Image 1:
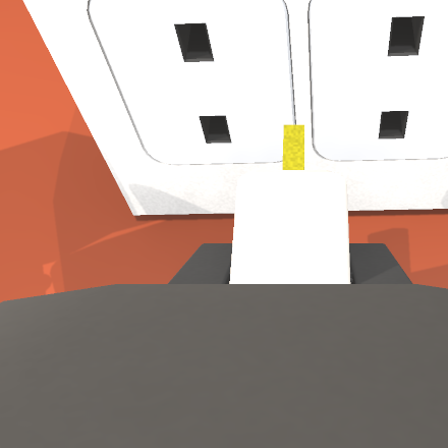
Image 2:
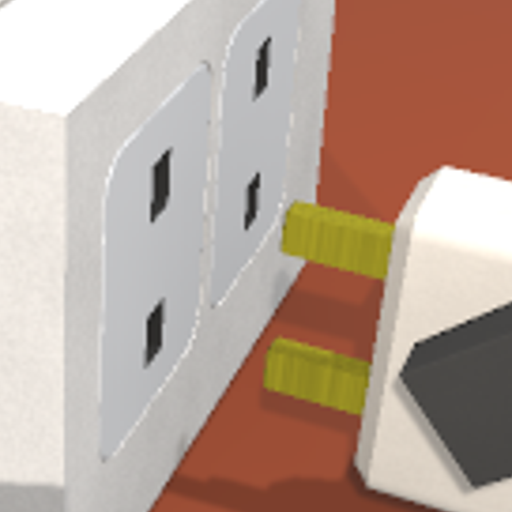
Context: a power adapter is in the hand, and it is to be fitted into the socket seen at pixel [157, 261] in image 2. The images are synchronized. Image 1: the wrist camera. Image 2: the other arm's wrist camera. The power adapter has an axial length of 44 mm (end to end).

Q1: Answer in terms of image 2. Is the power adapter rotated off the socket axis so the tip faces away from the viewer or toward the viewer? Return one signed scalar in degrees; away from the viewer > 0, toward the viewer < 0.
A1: -1
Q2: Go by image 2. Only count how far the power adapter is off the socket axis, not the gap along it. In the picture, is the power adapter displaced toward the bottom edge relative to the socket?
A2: Yes
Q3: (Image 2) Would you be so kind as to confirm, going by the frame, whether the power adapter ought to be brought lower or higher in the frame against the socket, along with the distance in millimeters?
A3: Higher, 0.7 mm
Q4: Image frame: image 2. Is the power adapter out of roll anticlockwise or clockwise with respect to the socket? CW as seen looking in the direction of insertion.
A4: Clockwise
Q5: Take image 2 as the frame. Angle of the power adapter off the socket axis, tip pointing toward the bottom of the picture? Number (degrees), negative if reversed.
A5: -1
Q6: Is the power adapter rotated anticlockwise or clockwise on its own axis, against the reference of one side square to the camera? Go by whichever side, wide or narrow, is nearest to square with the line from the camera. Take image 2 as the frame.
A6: Anticlockwise
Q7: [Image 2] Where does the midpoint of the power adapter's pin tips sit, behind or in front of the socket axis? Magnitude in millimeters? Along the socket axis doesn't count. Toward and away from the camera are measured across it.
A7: Behind, 21.8 mm
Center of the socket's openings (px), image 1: (206, 90)
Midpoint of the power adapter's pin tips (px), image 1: (295, 170)
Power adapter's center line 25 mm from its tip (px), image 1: (293, 271)
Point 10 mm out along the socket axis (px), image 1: (201, 125)
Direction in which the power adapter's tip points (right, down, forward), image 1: [0.00, -0.90, 0.44]
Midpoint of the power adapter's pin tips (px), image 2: (276, 295)
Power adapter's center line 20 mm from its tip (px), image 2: (417, 333)
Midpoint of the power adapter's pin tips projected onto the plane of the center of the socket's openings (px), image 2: (201, 277)
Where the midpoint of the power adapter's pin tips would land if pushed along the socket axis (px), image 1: (295, 132)
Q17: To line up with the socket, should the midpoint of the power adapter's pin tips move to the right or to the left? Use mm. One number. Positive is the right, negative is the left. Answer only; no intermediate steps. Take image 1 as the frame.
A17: -19.7
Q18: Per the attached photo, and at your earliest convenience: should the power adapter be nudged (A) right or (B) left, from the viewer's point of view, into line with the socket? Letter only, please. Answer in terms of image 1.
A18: B
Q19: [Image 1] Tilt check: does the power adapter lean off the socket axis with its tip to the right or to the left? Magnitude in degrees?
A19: 0 deg
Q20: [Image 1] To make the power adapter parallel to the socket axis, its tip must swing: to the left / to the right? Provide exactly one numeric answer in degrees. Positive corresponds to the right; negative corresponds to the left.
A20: 0
